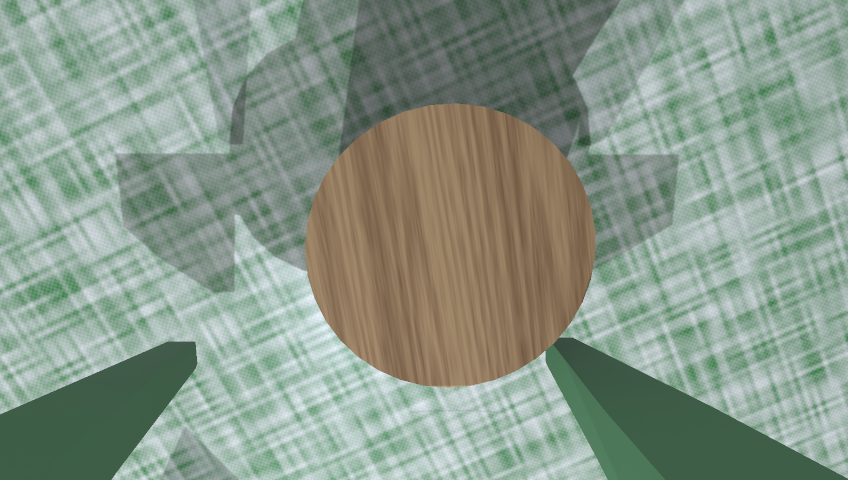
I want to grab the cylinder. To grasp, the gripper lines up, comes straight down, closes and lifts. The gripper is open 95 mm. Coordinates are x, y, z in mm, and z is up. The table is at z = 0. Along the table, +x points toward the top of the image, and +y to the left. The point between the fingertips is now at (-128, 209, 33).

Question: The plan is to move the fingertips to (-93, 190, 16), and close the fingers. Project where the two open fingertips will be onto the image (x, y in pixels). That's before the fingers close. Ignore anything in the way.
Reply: (274, 214) and (600, 213)

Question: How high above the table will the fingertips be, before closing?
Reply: 16 mm

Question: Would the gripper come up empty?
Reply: No

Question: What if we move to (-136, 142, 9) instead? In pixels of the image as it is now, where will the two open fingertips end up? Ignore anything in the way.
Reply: (438, 343) and (728, 340)
